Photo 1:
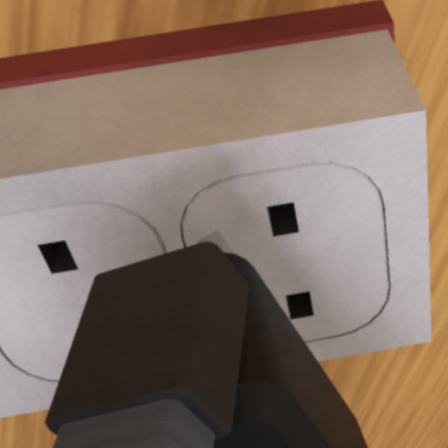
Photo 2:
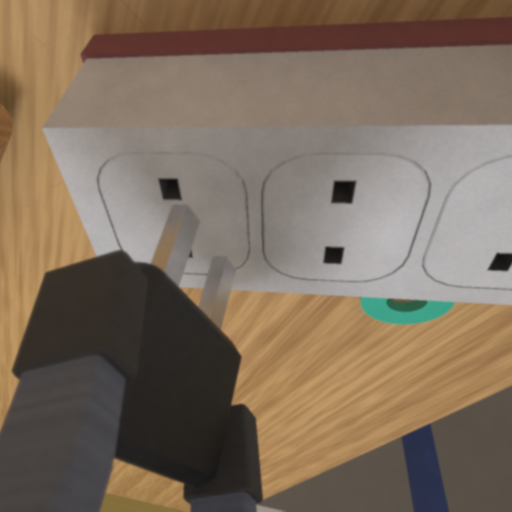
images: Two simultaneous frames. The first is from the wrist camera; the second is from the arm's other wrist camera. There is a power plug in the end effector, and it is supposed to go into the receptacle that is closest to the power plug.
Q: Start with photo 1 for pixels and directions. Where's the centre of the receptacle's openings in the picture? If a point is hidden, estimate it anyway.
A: (292, 264)
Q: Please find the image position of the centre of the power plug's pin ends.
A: (247, 292)
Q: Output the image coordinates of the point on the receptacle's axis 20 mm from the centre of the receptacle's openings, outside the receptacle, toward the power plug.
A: (303, 354)
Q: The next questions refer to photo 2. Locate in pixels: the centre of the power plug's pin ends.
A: (207, 238)
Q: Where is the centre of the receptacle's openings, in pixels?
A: (177, 221)
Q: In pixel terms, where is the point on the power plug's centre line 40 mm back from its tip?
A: (152, 417)
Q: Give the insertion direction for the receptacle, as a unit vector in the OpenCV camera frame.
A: [0.13, -0.70, 0.70]
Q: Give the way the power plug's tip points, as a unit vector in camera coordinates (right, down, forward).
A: [0.27, -0.80, 0.54]
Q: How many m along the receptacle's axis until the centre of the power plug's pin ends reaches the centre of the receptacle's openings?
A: 0.005 m
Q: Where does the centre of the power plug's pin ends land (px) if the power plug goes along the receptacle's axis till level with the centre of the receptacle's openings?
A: (209, 222)
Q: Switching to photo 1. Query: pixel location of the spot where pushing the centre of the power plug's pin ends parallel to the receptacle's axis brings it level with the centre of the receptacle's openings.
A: (247, 272)
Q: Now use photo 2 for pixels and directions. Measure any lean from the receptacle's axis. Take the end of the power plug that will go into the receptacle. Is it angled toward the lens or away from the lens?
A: Toward the lens
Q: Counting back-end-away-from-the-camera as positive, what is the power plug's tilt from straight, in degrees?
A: 12 degrees
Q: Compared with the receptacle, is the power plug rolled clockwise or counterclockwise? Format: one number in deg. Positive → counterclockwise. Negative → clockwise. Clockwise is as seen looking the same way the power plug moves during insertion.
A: 17
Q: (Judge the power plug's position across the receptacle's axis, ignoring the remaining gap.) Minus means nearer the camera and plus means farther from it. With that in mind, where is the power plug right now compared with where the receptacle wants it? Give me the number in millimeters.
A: -2 mm
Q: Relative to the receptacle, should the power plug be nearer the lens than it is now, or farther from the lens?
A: Farther
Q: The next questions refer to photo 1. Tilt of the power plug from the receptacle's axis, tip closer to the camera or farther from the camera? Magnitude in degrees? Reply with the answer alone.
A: Farther, 11°
